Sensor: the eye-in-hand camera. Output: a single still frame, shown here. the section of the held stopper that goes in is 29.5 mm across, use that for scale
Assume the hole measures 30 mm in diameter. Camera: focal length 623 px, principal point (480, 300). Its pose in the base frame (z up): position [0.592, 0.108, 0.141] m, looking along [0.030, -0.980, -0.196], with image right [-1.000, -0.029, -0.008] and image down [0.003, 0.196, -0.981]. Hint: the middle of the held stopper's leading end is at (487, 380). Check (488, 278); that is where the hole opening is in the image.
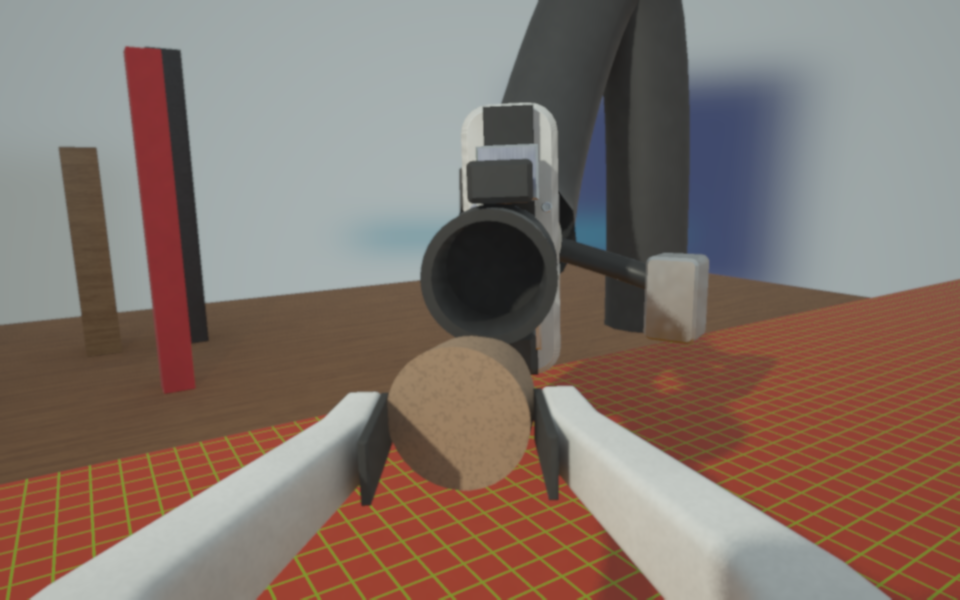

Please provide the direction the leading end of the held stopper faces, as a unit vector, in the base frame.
[-0.20, -0.98, -0.05]

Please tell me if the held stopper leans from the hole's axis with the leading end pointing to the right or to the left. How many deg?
9° right

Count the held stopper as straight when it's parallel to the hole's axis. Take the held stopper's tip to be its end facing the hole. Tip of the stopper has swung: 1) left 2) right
2

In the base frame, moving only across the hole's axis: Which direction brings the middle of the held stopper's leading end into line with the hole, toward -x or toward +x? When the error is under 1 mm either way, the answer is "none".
none

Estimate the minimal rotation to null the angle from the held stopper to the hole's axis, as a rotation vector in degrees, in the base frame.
[0, 0, 9]

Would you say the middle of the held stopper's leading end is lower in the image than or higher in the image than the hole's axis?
Lower

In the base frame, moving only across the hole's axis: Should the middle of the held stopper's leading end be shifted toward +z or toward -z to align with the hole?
+z

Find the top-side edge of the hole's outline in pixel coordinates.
(488, 220)

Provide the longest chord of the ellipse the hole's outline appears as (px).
116

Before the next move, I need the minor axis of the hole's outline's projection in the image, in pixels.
114

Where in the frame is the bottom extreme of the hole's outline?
(488, 335)

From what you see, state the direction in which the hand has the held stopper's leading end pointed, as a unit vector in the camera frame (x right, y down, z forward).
[0.22, -0.14, 0.96]

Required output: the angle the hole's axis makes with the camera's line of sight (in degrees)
8

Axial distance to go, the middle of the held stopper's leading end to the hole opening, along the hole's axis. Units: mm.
Can't tell exactly when looking along the axis: probably 0 to 12 mm. A look from the side would settle it.

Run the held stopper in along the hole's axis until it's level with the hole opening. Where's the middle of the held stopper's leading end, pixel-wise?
(488, 375)
